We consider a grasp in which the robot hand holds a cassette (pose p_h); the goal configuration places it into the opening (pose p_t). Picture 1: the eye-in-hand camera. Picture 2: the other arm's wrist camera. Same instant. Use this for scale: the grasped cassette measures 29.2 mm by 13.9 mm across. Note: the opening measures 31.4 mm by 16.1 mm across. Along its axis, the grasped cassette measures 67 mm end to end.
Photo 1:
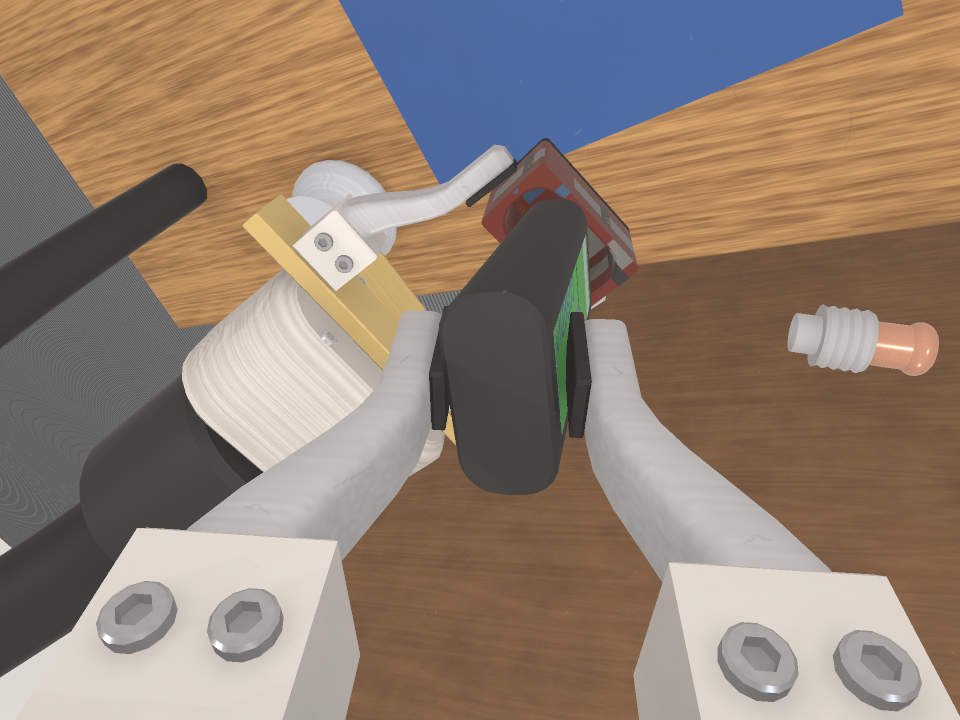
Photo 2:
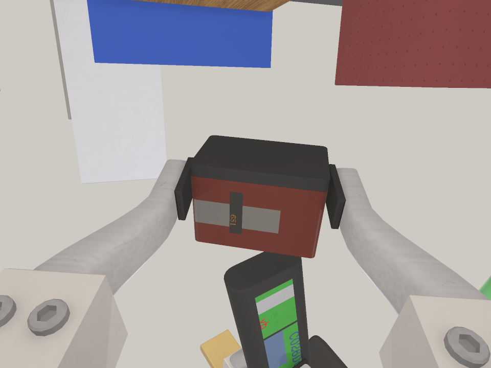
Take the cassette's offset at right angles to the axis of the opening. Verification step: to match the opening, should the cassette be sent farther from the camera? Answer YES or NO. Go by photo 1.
YES

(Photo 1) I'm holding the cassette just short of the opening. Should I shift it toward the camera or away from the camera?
I should shift it away from the camera.

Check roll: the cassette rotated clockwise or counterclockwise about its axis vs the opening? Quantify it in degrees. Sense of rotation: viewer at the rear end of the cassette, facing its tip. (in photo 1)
clockwise, 37°

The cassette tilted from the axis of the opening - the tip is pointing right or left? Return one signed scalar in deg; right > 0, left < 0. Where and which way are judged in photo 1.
+6

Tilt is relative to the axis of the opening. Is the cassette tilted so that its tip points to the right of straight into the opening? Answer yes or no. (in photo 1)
yes

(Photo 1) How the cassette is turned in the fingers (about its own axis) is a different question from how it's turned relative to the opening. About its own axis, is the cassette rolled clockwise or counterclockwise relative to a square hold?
counterclockwise

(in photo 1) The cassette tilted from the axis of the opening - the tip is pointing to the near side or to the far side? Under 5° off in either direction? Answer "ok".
far side

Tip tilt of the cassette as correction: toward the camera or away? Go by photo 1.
As correction, the tip should be tilted 9° toward the camera.
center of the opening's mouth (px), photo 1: (560, 245)
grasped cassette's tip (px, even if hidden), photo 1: (558, 265)
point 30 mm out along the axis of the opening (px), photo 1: (559, 300)
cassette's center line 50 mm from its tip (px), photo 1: (520, 352)
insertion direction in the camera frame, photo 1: [0.11, -0.54, 0.83]
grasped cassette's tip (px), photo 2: (262, 265)
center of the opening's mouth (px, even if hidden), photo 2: (258, 227)
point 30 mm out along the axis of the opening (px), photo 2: (253, 290)
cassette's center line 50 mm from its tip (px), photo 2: (277, 348)
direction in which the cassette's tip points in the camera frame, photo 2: [-0.15, -0.85, -0.50]
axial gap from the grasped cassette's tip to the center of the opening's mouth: 18.3 mm
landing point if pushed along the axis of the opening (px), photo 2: (266, 225)
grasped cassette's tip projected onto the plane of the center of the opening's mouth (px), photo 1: (558, 234)

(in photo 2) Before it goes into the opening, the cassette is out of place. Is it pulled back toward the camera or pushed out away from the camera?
Pushed out

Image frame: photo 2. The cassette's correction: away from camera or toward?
Toward the camera.
